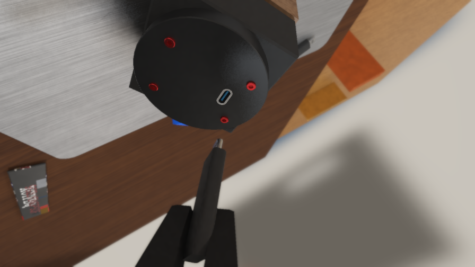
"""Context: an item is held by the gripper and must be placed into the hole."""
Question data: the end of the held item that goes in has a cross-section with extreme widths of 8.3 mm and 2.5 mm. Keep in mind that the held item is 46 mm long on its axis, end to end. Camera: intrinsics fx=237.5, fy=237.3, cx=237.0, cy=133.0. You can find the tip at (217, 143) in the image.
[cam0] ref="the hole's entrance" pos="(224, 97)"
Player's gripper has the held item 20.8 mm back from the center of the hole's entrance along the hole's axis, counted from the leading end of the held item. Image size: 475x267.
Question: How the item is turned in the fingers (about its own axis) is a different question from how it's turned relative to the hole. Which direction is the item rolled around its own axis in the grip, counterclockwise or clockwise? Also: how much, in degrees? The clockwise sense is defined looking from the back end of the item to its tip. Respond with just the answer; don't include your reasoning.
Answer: Clockwise, 24.2 deg

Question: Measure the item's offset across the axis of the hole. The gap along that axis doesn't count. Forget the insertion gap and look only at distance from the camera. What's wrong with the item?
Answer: Too far from the camera.

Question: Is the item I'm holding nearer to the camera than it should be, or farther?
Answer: It's farther than it should be.

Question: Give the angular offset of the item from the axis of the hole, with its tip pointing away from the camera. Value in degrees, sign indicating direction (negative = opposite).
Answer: -1.1

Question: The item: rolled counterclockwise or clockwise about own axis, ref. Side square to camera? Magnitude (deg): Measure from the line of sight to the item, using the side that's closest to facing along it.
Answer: Clockwise, 13.5 deg
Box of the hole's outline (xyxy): [218, 90, 230, 103]
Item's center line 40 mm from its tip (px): (198, 238)
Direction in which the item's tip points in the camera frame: [0.11, -0.77, 0.63]
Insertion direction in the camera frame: [0.11, -0.76, 0.65]
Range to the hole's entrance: 11.3 cm
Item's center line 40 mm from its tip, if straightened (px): (198, 237)
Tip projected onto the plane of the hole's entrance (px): (224, 110)
